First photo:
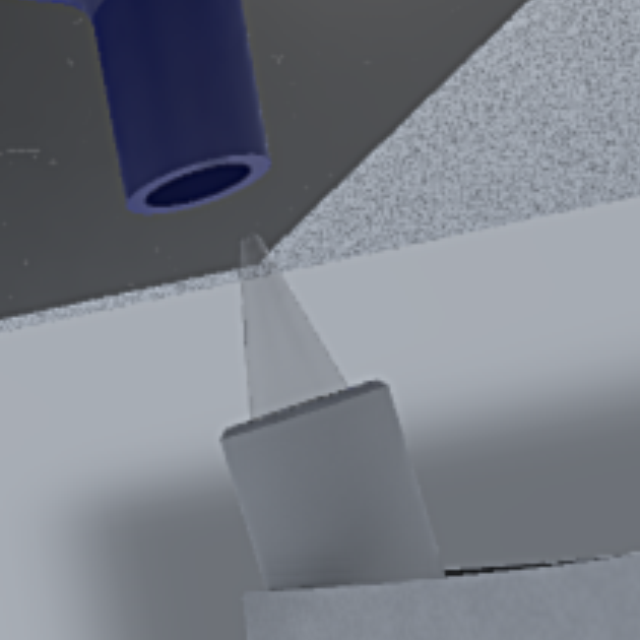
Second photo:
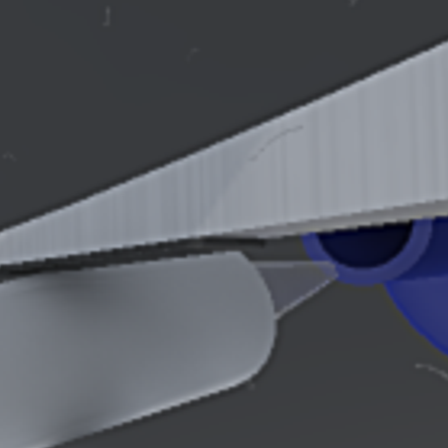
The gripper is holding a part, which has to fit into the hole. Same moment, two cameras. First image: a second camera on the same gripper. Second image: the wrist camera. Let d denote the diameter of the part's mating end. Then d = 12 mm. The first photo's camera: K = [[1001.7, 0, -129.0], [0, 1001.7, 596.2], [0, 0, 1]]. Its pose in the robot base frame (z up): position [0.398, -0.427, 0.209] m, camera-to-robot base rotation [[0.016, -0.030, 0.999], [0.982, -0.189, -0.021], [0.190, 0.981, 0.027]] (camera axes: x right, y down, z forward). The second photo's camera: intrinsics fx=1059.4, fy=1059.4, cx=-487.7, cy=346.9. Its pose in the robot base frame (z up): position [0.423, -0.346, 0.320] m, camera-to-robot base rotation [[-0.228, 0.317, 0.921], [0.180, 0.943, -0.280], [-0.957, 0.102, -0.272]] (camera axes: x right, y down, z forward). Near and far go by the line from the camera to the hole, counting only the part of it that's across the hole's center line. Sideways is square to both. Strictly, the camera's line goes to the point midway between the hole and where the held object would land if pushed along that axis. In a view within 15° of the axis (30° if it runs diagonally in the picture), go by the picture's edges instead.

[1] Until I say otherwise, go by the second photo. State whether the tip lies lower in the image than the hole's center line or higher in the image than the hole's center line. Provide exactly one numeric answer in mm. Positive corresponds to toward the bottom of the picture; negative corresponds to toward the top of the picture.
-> +6
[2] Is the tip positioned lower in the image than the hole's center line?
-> Yes
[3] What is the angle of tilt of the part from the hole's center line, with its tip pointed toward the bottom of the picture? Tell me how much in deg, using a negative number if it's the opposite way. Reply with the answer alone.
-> -8
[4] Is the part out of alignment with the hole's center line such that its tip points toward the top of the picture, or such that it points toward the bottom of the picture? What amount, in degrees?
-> 8° up
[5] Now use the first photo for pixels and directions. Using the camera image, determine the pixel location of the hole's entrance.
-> (197, 186)
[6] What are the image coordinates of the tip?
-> (247, 236)
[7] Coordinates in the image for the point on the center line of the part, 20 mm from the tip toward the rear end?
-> (294, 391)
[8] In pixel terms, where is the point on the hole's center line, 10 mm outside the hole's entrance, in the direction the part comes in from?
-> (212, 267)
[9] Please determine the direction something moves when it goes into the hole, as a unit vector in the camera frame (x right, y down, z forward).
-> [-0.19, -0.98, -0.03]
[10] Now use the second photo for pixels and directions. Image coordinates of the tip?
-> (327, 271)
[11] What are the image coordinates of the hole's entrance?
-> (362, 222)
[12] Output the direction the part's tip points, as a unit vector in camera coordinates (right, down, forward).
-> [0.93, -0.24, 0.27]
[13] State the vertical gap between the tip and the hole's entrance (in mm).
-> 7
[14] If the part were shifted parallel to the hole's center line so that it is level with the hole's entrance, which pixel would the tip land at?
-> (364, 267)
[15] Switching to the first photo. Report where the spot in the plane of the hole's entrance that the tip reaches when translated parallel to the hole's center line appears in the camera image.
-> (237, 183)
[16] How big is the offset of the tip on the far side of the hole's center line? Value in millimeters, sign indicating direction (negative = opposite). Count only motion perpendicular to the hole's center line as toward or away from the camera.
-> +4
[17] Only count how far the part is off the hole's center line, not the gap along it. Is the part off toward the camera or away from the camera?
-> away from the camera
